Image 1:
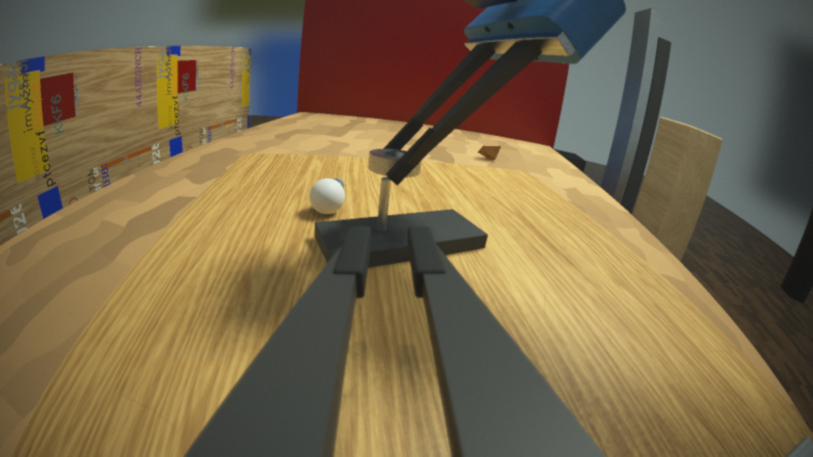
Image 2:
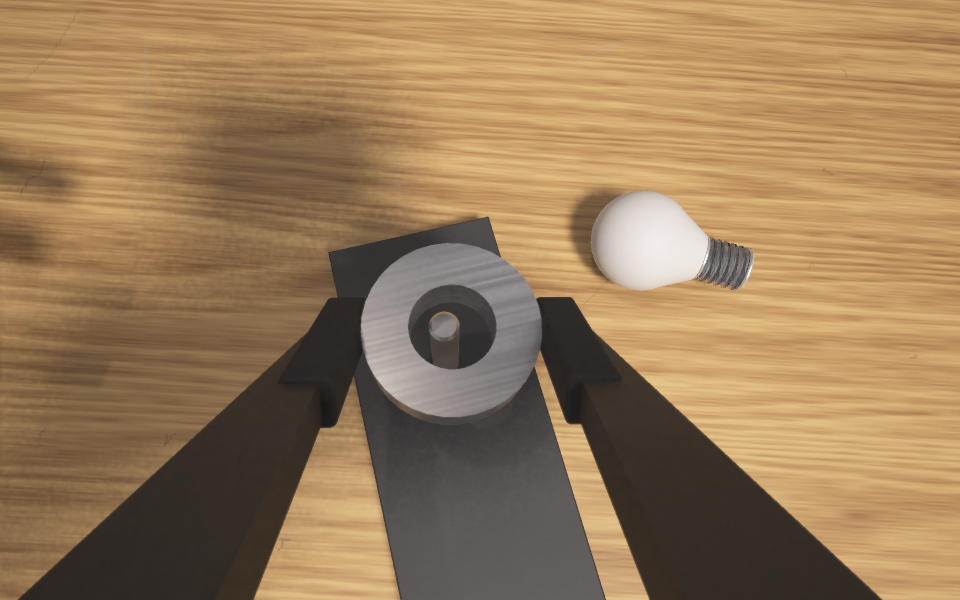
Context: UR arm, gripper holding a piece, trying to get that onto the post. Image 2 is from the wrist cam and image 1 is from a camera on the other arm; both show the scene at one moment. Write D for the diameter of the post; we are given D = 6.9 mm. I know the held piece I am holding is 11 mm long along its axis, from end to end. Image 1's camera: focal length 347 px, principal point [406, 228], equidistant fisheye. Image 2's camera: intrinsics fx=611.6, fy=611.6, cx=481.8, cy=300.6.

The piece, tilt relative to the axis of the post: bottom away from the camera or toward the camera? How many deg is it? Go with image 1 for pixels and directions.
toward, 2°

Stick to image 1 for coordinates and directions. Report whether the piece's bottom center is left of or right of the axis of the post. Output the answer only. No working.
right

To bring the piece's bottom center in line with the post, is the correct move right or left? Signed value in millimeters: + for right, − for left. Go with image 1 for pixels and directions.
-4.6

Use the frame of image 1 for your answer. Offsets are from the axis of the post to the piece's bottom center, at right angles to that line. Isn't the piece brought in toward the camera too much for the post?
No

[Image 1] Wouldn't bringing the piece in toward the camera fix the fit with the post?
Yes

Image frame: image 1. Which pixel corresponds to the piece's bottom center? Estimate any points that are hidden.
[393, 170]

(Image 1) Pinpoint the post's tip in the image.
[386, 178]

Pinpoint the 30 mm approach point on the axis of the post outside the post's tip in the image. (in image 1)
[390, 133]

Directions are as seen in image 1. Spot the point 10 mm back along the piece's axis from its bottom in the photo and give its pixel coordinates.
[395, 155]

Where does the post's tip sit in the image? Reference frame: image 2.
[444, 325]

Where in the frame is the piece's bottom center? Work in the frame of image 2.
[451, 340]

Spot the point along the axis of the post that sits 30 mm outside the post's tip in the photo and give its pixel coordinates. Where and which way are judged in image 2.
[441, 273]

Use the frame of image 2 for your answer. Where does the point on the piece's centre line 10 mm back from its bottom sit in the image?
[452, 327]

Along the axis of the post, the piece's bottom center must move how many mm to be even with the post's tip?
5.3 mm

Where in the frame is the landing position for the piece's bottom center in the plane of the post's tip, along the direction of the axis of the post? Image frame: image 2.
[451, 347]

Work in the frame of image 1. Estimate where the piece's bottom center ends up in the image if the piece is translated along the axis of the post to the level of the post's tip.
[393, 177]
